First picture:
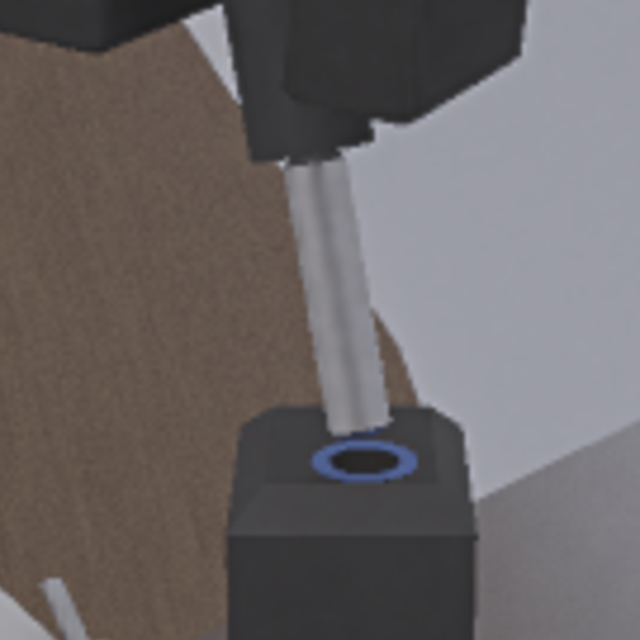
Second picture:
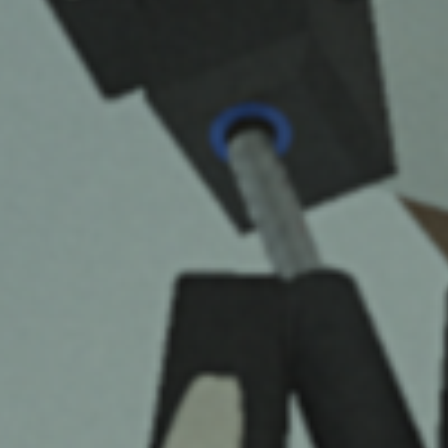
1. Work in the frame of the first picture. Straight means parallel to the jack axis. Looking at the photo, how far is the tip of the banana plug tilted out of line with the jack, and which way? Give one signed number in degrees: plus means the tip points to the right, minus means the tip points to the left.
10°
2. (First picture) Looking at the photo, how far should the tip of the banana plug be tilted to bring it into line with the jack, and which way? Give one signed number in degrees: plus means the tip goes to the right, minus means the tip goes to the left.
-10°
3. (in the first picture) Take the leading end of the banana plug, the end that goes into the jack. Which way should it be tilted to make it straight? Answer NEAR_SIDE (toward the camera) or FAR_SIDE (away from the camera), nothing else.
FAR_SIDE
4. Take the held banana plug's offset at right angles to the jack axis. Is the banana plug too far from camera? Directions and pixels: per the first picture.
No
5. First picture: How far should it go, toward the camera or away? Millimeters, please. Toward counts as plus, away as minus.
-1.1 mm
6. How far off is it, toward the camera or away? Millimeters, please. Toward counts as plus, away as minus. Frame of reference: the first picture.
+1.1 mm
